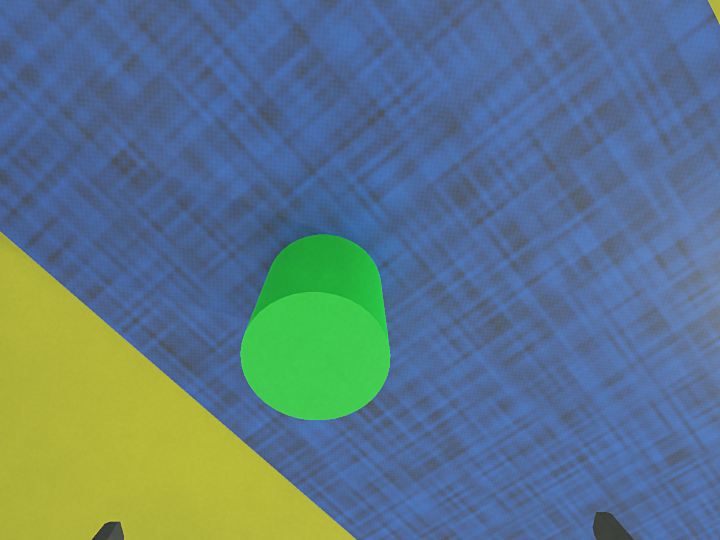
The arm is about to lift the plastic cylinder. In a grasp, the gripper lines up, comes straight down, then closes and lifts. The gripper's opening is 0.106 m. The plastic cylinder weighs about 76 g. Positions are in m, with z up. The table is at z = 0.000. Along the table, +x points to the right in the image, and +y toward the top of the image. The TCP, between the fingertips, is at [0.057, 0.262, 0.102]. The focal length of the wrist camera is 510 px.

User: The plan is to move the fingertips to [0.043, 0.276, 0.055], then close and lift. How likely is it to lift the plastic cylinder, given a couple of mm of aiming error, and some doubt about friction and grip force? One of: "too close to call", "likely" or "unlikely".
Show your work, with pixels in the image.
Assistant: Open fingertips: [132, 360] and [488, 354]
Their height above the table: 0.055 m
Way in: clear.
Between the pads: nothing. They close 0.003 m short of it.
Answer: unlikely

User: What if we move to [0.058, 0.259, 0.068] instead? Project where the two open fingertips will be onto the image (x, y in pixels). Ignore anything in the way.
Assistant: [178, 435] and [546, 428]
